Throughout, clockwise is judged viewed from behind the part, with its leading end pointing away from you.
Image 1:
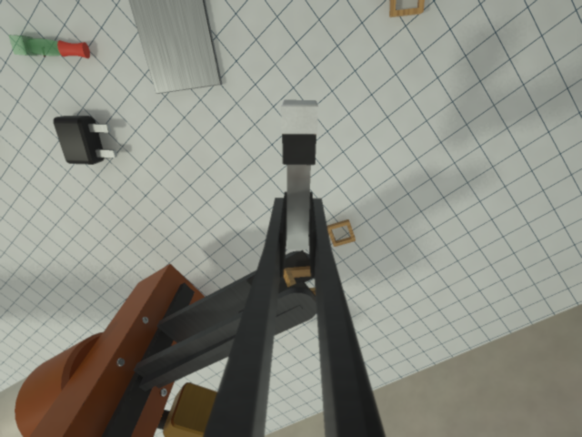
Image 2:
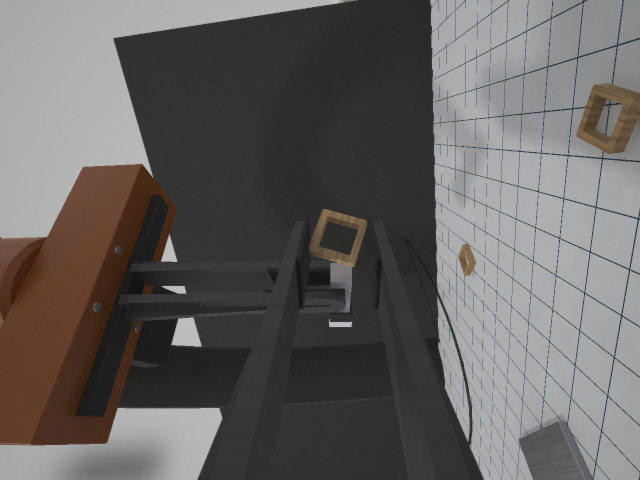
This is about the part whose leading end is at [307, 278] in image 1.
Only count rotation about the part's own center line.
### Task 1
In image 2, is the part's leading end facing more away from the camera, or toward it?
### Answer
away

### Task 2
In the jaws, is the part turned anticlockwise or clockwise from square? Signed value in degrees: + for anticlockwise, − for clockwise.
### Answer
-17.7
